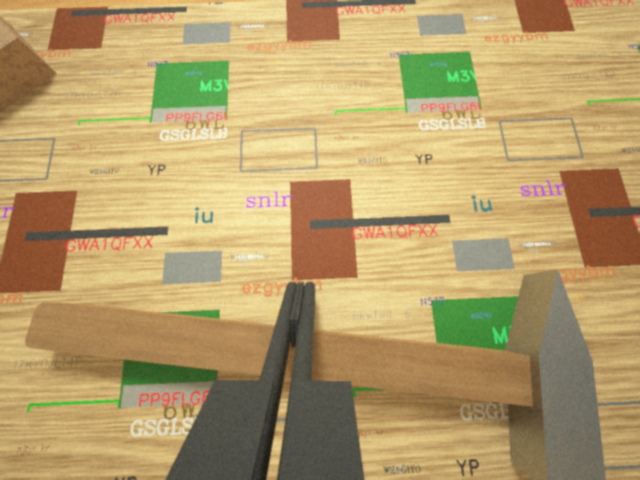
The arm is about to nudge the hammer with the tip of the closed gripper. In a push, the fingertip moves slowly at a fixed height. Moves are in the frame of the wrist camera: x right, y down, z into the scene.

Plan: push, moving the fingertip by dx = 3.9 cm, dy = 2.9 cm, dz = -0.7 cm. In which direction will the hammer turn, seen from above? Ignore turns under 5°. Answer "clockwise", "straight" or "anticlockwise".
anticlockwise

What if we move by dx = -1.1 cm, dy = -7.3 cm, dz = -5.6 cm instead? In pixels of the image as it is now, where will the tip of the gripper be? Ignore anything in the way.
(254, 95)

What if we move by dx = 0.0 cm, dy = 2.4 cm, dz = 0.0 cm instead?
(300, 339)
